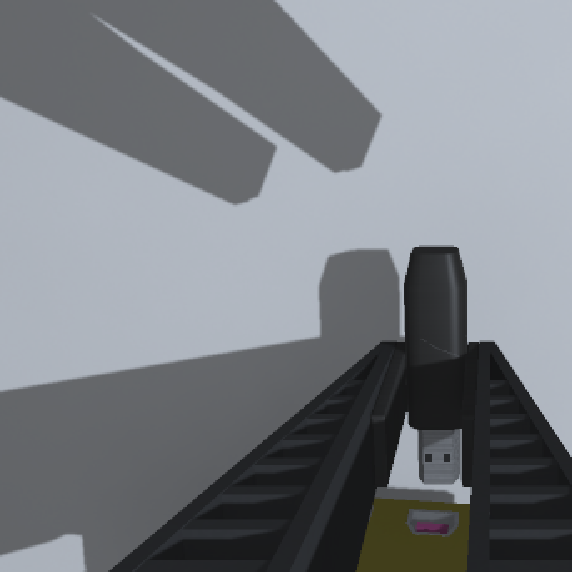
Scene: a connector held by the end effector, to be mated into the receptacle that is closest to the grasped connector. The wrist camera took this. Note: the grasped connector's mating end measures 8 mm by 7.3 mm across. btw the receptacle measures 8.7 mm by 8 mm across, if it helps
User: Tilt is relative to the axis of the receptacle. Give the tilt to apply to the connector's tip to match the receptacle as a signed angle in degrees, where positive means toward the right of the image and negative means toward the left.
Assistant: -4.1°
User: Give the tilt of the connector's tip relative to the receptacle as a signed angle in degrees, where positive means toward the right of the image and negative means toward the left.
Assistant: +4.1°
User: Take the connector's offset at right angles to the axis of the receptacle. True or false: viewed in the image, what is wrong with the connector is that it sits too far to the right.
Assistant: True
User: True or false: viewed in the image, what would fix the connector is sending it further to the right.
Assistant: False
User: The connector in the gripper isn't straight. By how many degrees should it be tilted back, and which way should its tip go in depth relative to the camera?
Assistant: 1.7°, tip away from the camera
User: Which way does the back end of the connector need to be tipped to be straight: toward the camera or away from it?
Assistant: The back end needs to be tipped toward the camera.
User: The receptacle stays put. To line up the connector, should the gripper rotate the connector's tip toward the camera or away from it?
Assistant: Rotate the tip 1.7° away from the camera.
